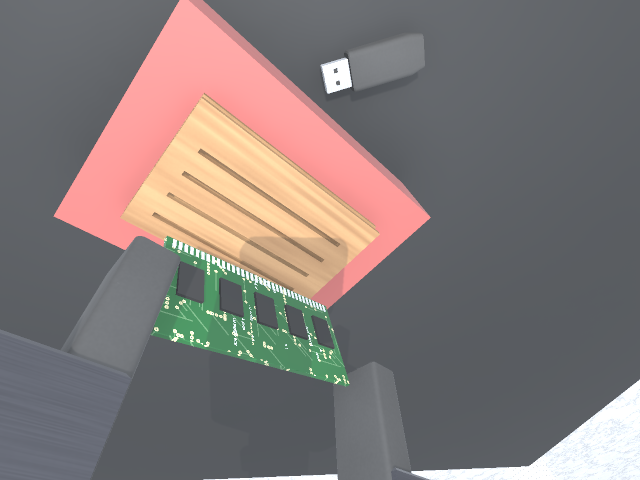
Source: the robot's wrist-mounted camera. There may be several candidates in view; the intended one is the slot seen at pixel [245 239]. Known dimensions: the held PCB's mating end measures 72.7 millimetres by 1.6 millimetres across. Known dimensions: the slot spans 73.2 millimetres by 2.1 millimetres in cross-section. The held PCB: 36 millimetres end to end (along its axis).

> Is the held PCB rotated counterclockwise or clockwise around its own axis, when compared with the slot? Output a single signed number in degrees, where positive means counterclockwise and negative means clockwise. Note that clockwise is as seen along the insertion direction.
-1
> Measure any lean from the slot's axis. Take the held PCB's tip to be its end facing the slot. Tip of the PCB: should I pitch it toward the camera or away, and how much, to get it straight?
Away, 6°
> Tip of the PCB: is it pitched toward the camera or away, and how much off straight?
Toward, 6°
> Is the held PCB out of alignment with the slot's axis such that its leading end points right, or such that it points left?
left
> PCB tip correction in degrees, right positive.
4
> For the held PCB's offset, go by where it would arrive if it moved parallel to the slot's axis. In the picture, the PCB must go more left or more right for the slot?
More left
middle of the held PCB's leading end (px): (257,277)
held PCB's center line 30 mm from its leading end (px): (267,347)
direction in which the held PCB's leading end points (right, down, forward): [-0.22, -0.65, 0.73]
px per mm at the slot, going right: 2.3
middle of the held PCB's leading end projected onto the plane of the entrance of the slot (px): (256,236)
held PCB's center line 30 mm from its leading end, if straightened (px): (260,341)
